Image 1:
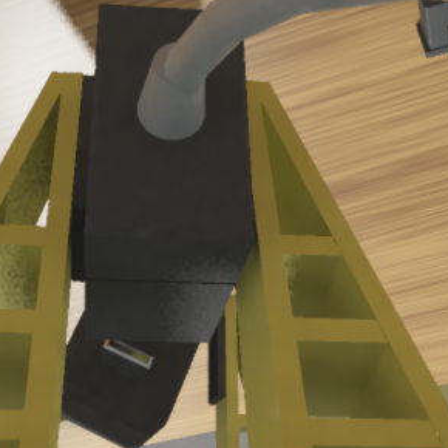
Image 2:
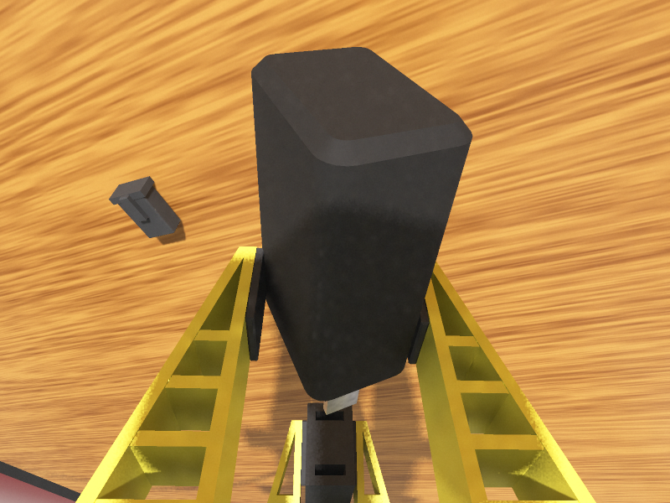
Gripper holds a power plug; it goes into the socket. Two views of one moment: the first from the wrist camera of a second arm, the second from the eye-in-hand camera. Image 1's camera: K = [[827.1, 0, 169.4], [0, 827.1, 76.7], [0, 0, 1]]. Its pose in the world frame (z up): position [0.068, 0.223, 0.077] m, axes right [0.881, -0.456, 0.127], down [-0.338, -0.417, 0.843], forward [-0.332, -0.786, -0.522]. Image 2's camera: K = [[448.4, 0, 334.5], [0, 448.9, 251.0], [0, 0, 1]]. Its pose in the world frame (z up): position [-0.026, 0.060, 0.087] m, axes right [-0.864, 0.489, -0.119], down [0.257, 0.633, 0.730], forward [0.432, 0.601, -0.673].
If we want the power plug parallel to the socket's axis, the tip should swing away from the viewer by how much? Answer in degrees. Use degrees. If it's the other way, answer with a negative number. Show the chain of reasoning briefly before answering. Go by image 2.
Tip at [326, 379]
50 mm back along its center line: [346, 158]
If it were straight, that would be at [341, 182]
The difference has a component of 26.0 px away from the viewer
At about 5.2 px/mm, that's 26.0 / 5.2 = 5.0 mm
Its rear end leans asin(5.0 / 50) = 6° that way, so its tip points toward the viewer
Final answer: 6
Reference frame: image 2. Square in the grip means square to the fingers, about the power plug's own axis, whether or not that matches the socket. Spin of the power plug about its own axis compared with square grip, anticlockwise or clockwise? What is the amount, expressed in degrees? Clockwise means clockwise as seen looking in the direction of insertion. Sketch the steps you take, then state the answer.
Across its tip, its midline runs from [311, 384] to [341, 373]
Square in the fingers, that would run from [310, 378] to [342, 379]
So it's rolled about 23° anticlockwise
Final answer: anticlockwise, 23°
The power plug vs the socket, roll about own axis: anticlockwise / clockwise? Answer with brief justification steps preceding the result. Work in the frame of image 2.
Across its tip, its midline runs from [311, 384] to [341, 373]
Matched to the socket, that would run from [310, 378] to [342, 379]
So it's rolled about 23° anticlockwise
Final answer: anticlockwise
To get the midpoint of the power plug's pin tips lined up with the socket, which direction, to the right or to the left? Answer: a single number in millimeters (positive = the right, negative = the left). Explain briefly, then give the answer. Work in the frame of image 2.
Tip at [326, 379], socket at [330, 441]
Gap along the axis ≈ 28.0 mm
Pushed straight in, it lands at [322, 431]
Its miss has a component of 8.4 px to the left
Scale that way ≈ 4.1 px/mm
Offset = 8.4 / 4.1 = 2.0 mm
Final answer: 2.0
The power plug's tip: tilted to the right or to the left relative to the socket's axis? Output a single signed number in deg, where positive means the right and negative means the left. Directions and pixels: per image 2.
0
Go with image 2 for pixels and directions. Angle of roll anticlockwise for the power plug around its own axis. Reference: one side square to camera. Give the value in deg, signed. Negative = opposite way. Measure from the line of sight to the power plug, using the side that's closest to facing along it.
28
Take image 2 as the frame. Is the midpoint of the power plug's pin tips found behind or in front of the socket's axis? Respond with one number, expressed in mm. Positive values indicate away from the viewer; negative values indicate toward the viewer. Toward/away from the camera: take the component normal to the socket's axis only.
2.4
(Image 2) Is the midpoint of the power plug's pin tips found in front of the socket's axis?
no
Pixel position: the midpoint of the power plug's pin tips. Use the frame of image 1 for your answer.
[149, 304]
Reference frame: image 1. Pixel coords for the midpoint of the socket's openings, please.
[148, 241]
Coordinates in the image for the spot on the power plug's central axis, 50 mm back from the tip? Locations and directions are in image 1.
[128, 362]
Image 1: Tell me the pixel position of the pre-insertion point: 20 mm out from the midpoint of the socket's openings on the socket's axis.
[138, 304]
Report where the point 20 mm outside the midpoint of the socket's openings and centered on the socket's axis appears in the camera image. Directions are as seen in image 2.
[333, 408]
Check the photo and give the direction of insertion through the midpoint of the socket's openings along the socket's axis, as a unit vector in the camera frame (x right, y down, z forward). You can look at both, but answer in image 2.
[-0.05, 0.67, 0.74]
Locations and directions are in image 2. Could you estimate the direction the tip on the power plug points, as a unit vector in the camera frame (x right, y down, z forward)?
[-0.06, 0.74, 0.67]
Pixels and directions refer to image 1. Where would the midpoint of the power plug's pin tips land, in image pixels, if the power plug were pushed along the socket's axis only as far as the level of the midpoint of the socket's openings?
[167, 217]
